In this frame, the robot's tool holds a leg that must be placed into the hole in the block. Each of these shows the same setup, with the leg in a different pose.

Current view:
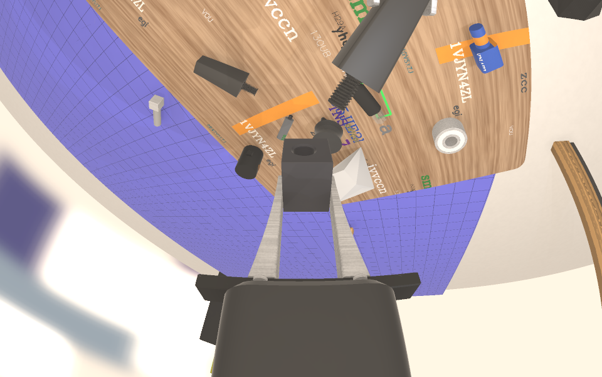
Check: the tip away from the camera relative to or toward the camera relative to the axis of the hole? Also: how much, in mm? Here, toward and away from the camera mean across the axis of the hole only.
2 mm away

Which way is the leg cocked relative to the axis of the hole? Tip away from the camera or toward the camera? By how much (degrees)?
6° toward

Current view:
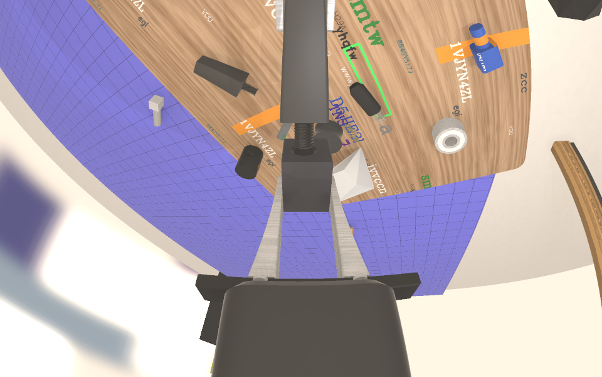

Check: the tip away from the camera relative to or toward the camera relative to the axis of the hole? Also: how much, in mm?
0 mm

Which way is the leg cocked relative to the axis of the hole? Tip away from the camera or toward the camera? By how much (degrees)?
0°

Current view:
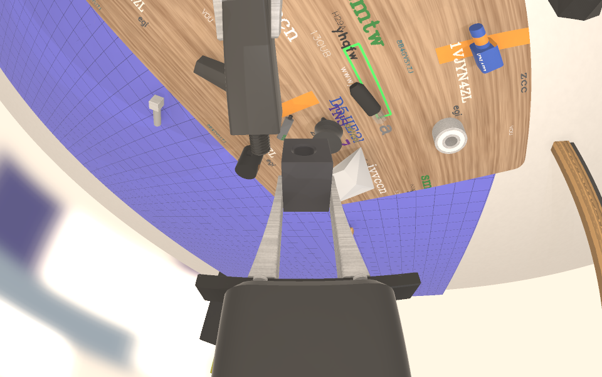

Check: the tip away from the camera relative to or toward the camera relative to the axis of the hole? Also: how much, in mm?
2 mm toward

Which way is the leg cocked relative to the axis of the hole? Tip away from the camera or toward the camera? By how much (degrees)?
9° away

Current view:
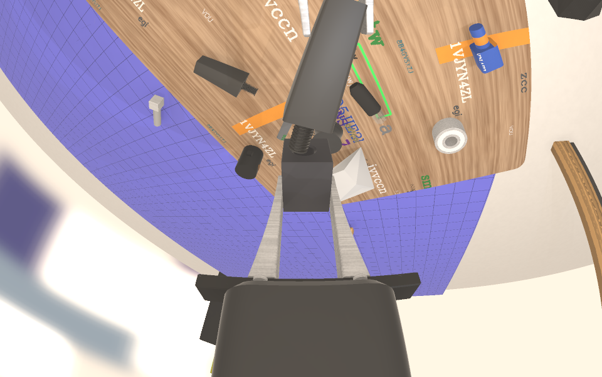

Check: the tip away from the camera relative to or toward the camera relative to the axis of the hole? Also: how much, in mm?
6 mm toward

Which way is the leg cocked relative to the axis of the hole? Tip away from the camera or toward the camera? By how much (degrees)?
0°

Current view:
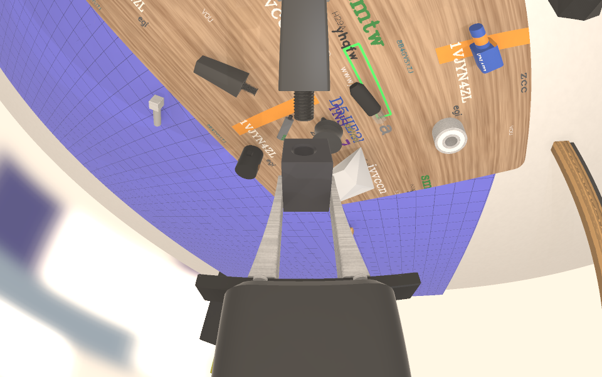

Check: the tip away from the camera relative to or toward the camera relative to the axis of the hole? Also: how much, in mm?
0 mm

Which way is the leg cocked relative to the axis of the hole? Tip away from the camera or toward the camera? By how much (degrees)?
0°

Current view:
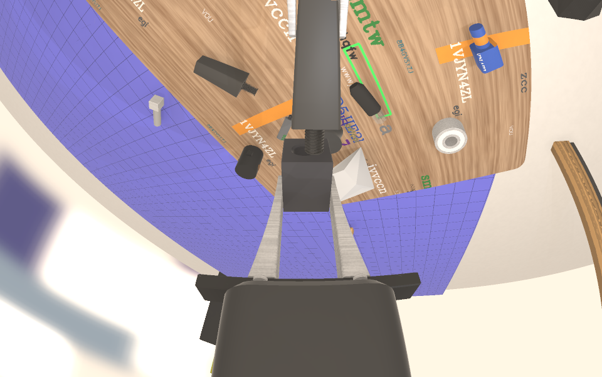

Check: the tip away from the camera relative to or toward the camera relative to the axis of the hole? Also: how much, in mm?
2 mm toward

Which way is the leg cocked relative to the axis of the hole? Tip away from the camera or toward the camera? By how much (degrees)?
0°

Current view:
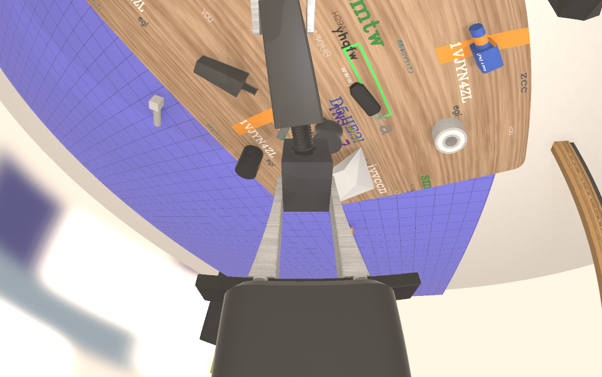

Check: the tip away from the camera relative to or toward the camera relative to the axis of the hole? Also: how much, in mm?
2 mm toward

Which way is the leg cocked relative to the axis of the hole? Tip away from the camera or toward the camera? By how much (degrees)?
0°

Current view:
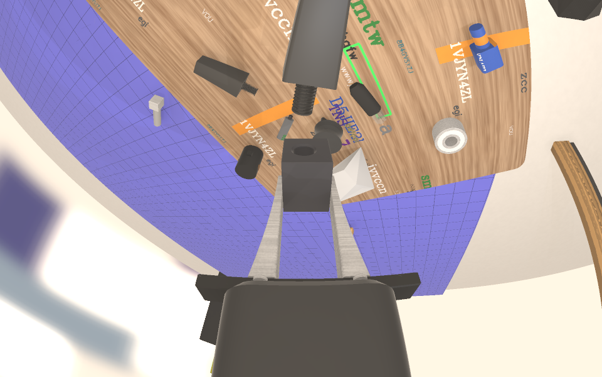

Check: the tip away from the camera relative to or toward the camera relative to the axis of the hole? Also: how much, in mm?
5 mm toward

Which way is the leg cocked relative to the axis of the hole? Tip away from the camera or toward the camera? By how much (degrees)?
5° away
